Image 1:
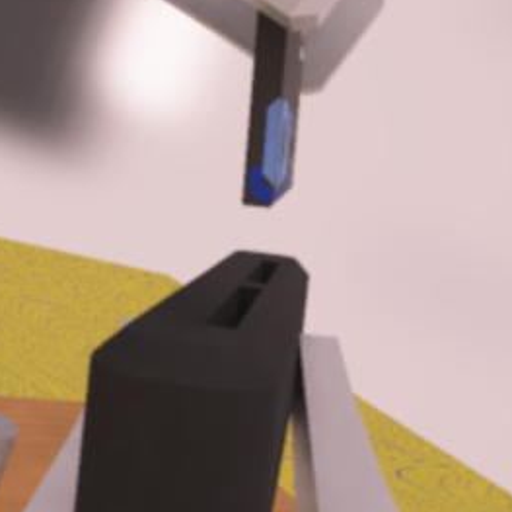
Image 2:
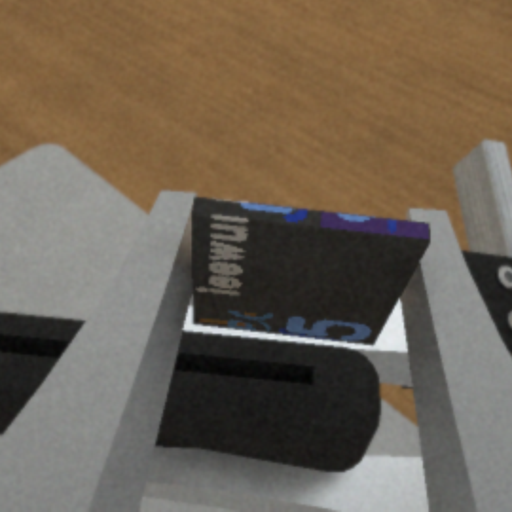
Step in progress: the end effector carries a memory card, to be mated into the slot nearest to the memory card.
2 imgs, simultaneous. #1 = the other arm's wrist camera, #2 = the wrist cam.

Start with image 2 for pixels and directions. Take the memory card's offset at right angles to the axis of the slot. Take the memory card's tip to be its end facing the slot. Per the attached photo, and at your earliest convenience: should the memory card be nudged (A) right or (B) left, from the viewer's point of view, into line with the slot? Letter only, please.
B
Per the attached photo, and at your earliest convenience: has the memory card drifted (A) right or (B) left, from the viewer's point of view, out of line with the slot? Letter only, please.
A
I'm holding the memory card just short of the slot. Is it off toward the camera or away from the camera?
It's off away from the camera.
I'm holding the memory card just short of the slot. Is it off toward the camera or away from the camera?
It's off away from the camera.
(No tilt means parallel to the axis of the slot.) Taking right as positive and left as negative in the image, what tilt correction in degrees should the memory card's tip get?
2.7°
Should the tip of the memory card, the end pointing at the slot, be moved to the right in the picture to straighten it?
Yes
